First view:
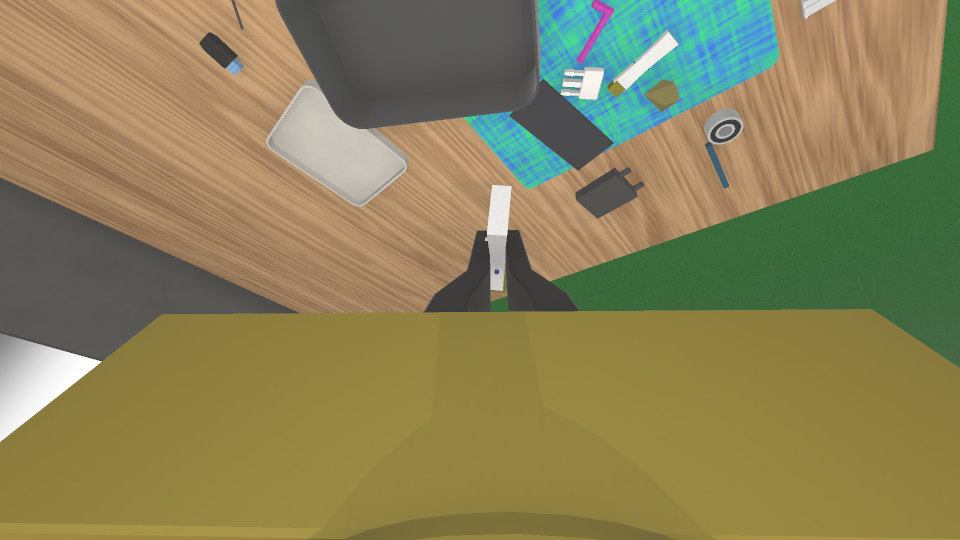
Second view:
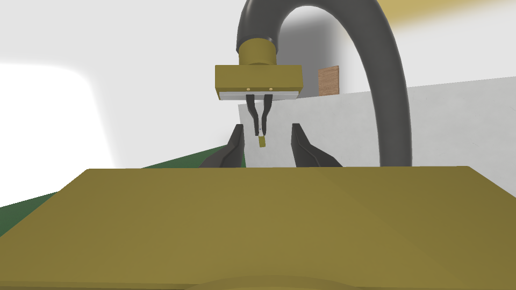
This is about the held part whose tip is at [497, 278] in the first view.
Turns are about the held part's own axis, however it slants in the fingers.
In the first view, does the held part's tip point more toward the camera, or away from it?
Away
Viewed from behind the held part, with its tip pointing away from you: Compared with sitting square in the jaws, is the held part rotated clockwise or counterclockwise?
Clockwise
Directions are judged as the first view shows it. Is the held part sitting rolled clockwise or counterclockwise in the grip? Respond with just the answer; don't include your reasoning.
Clockwise
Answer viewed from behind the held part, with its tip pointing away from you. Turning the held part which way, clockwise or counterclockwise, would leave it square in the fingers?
Counterclockwise
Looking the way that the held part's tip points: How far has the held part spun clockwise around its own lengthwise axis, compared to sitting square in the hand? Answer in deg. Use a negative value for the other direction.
6
